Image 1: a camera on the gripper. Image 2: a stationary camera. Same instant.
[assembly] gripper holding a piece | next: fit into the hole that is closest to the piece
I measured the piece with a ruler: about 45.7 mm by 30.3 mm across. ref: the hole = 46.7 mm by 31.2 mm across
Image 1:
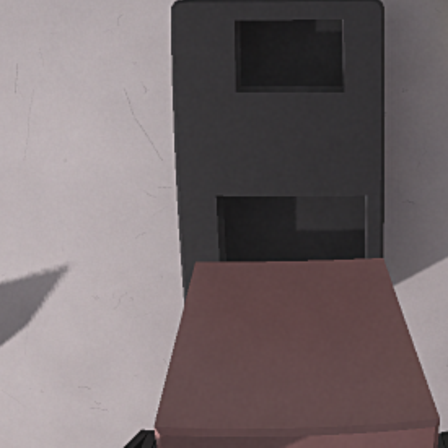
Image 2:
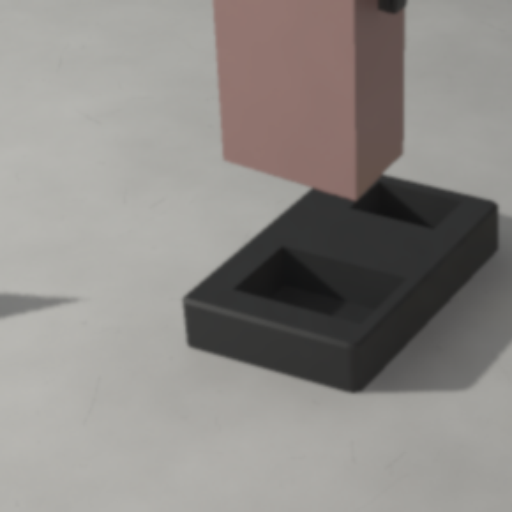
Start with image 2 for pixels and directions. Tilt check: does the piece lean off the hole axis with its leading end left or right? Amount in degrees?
left, 1.3°
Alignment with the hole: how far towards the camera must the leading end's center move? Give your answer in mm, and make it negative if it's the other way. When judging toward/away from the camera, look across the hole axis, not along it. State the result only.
-2.4
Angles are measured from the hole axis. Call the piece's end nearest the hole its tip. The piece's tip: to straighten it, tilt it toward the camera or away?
Toward, by 4.4°.
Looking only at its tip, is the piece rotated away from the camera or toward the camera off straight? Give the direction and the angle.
Away from the camera, 4.4°
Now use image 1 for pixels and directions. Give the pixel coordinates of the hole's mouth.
(292, 243)
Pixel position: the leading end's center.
(291, 312)
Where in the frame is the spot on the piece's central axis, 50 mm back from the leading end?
(296, 436)
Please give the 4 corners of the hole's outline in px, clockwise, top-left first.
(216, 195), (367, 195), (367, 287), (220, 287)
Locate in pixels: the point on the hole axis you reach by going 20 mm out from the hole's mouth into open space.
(289, 267)
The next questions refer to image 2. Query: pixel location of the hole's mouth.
(320, 283)
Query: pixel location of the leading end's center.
(314, 159)
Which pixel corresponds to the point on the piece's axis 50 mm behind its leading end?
(309, 7)
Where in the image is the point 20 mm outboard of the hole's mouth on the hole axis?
(317, 228)
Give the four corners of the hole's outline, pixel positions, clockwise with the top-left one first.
(232, 289), (282, 245), (407, 278), (360, 324)
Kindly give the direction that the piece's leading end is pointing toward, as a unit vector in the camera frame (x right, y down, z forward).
[-0.04, 0.73, 0.68]
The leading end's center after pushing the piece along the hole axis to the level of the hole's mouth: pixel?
(320, 287)
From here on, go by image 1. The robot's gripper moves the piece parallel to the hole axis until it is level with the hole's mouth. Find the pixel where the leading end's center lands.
(297, 249)
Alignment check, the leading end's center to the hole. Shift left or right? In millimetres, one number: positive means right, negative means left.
-1.6
